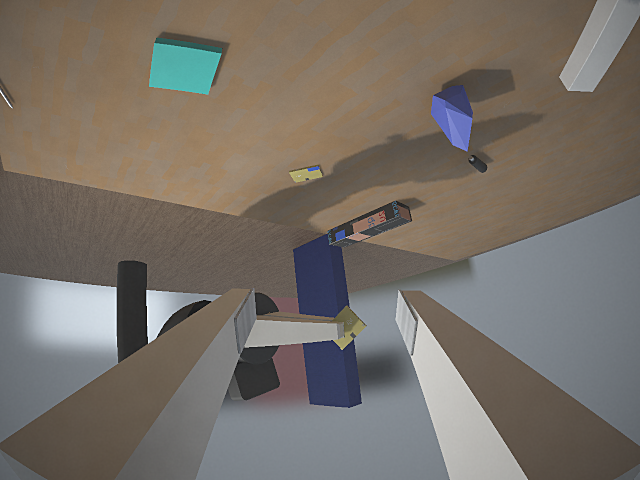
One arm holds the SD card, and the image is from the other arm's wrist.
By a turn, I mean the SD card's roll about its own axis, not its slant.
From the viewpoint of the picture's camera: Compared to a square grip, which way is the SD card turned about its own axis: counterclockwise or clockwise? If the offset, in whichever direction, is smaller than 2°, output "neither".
counterclockwise
